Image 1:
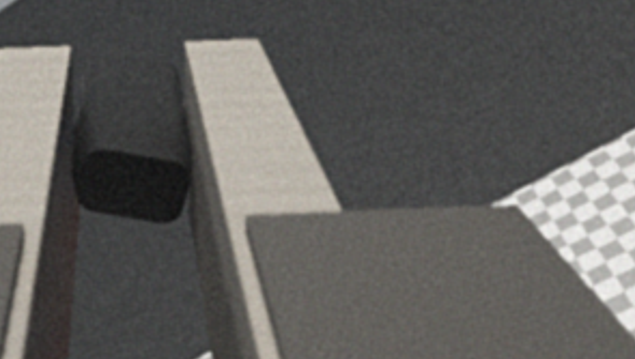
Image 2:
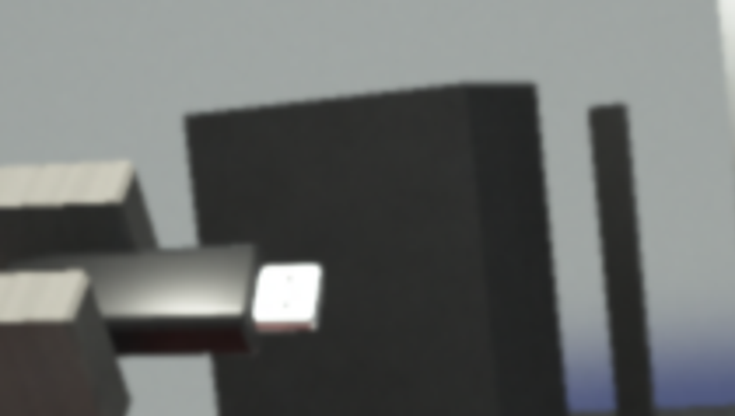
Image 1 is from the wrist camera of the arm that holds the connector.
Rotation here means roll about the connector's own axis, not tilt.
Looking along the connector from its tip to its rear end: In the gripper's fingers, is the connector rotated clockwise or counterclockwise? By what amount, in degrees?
counterclockwise, 13°
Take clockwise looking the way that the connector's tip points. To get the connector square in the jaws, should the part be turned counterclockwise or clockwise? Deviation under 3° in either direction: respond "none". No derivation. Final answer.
counterclockwise
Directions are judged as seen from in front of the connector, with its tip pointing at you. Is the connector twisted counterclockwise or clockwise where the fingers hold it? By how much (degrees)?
counterclockwise, 13°
